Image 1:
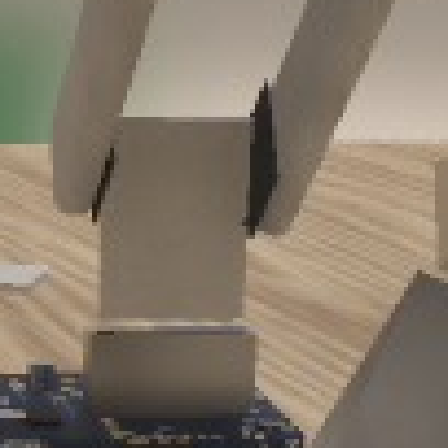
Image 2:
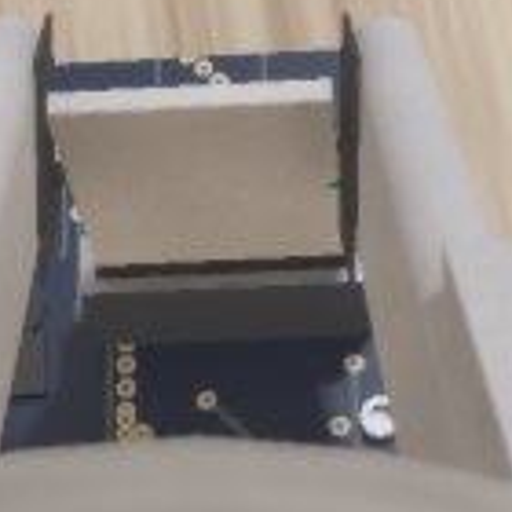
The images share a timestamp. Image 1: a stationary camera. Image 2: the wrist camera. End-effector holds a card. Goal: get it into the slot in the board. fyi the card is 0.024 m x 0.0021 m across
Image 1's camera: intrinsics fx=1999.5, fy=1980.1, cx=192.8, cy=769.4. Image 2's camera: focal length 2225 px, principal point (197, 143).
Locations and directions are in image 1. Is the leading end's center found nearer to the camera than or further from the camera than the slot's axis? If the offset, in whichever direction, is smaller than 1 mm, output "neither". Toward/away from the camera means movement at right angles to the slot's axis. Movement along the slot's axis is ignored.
neither

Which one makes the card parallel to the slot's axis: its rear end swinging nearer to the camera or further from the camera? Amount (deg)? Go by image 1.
0°
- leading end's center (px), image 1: (171, 318)
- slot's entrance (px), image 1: (170, 331)
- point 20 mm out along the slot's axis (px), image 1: (174, 207)
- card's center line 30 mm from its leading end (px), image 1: (176, 129)
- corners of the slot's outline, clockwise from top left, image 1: (94, 329), (241, 328), (245, 332), (97, 333)
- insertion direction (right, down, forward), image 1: [-0.04, 0.91, 0.41]
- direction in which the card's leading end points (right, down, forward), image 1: [-0.04, 0.91, 0.41]
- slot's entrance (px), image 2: (223, 258)
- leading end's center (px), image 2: (221, 250)
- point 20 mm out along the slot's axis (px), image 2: (204, 168)
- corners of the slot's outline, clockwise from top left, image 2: (95, 250), (351, 238), (352, 267), (95, 278)
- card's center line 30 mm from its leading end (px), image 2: (190, 107)
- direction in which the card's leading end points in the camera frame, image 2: [0.10, 0.44, 0.89]
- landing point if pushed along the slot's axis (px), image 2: (223, 259)
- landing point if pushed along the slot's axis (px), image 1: (170, 331)
